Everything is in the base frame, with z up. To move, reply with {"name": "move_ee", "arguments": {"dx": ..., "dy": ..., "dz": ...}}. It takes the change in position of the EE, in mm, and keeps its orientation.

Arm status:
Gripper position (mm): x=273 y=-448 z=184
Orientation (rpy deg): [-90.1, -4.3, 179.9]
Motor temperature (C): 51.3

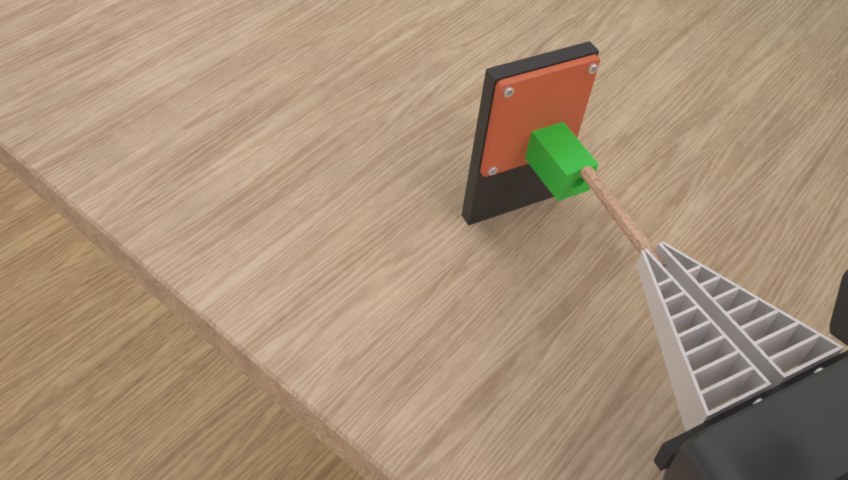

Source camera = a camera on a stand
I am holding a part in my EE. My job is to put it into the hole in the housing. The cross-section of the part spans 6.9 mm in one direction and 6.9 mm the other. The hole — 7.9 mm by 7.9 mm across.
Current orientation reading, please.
[-90.1, -4.3, 179.9]
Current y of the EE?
-448
